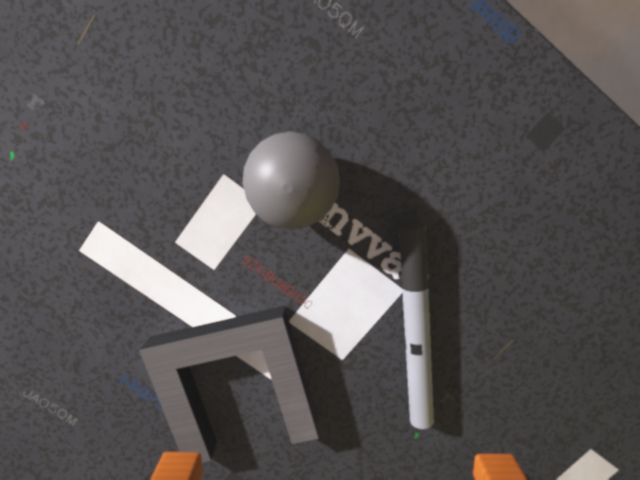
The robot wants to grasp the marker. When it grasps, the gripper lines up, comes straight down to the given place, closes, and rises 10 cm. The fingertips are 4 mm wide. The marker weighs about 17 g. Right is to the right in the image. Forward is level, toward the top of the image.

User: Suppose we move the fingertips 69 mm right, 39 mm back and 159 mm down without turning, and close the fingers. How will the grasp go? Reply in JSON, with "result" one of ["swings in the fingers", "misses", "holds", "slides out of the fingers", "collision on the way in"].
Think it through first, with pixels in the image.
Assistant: Open fingertips: (378, 325) and (488, 326)
Their height above the table: 7 mm
Way in: clear.
The fingers overlap it by 9 mm from their tips.
Width at the pads: 16 mm
Once gripped, the pads press on it head-on.
Weight: about 17 g
Center of mass: (417, 329), 2 mm horizontally from the middle of where it's gripped
The pads can hold that.
Answer: {"result": "holds"}

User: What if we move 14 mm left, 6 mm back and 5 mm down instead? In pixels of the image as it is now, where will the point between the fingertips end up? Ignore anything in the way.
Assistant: (287, 468)

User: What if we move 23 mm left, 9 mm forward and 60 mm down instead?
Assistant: (275, 328)

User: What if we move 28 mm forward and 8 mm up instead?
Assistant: (341, 388)

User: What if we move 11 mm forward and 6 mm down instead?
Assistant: (337, 414)

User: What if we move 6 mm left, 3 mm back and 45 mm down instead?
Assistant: (317, 375)

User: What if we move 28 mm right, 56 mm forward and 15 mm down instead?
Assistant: (443, 245)

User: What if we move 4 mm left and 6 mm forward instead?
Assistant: (322, 443)
